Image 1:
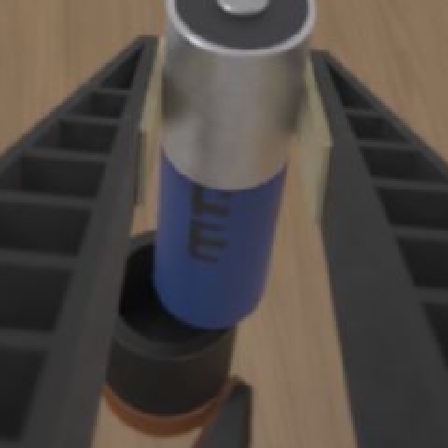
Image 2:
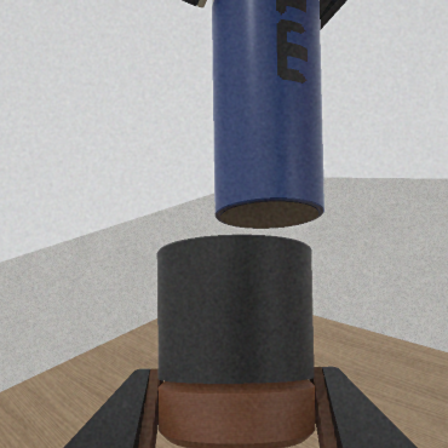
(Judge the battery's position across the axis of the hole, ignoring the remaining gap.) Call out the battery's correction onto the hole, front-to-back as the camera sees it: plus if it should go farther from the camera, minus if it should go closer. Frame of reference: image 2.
-3 mm
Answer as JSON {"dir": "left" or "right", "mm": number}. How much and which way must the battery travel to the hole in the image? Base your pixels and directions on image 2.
{"dir": "left", "mm": 7}
